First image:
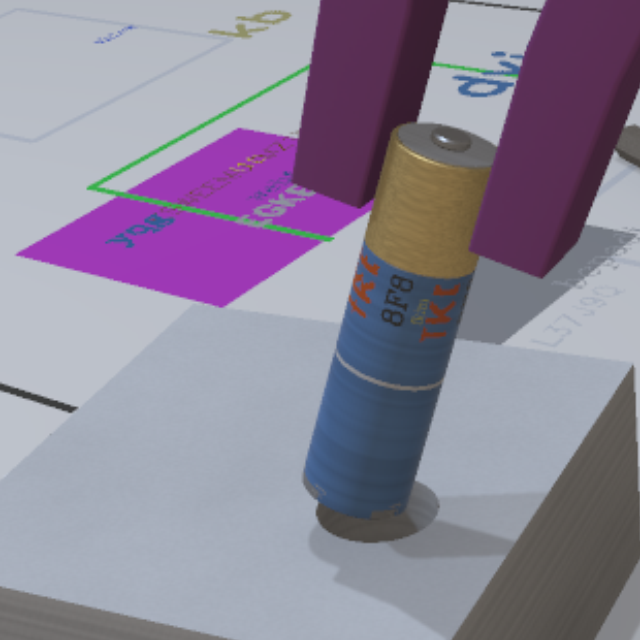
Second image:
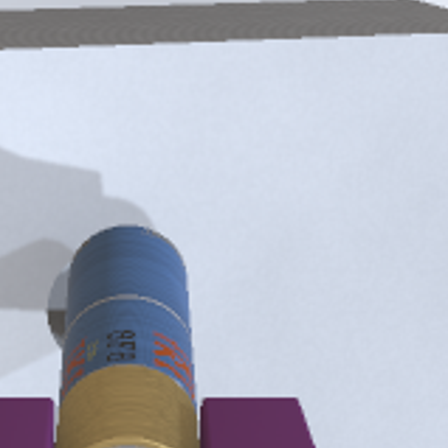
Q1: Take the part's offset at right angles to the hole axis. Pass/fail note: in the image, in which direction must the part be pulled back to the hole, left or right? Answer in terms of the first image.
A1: Right

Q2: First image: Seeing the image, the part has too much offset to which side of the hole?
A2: The left

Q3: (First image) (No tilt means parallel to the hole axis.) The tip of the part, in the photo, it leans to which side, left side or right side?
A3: left

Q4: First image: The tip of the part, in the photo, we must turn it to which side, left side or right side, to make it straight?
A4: right

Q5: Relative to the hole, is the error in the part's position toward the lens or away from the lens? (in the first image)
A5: Toward the lens

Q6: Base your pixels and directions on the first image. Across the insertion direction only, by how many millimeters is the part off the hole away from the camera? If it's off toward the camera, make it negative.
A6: -4.7 mm

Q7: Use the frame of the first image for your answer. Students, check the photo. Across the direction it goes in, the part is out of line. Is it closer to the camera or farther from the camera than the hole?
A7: Closer
